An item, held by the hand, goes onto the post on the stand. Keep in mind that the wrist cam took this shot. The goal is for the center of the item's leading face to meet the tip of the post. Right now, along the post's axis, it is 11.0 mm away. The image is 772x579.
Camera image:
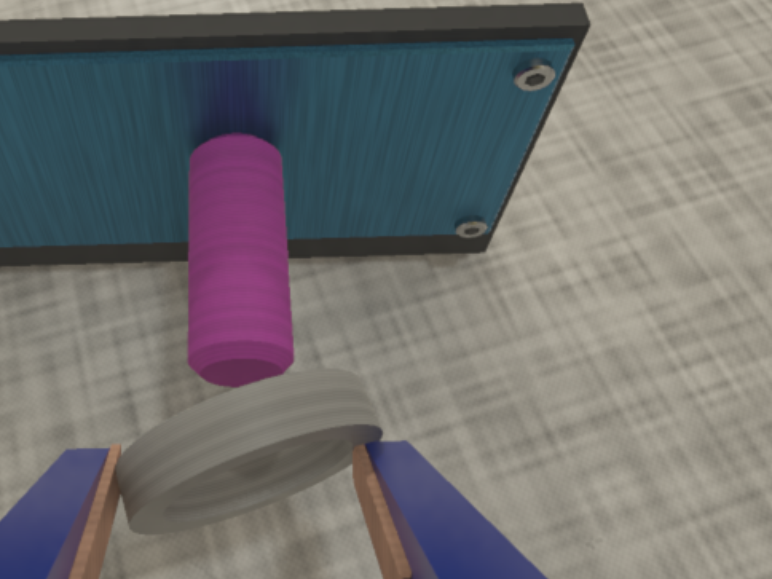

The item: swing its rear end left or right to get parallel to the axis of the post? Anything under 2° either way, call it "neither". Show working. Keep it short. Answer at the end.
Leading end at (240, 427)
10 mm back along its center line: (265, 500)
If it were straight, that would be at (242, 504)
The difference has a component of 22.4 px right
At about 7.52 px/mm, that's 22.4 / 7.52 = 3.0 mm
Its rear end leans asin(3.0 / 10) = 17° that way, so its leading end points left
Final answer: Left

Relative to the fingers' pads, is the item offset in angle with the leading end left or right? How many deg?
Left, 17°

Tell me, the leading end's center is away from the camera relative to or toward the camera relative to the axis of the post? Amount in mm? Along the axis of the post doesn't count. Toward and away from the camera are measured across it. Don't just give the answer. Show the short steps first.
Leading end at (240, 427), post at (241, 373)
Gap along the axis ≈ 11.0 mm
Pushed straight on, it lands at (238, 350)
Its miss has a component of 23.1 px toward the camera
Scale that way ≈ 2.37 px/mm
Offset = 23.1 / 2.37 = 9.7 mm
Final answer: Toward, 9.7 mm

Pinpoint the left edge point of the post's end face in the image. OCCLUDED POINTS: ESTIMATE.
(200, 374)

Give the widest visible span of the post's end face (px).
82 px

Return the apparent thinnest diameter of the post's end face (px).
29 px

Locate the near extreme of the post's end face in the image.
(241, 358)

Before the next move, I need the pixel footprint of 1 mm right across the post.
6.4
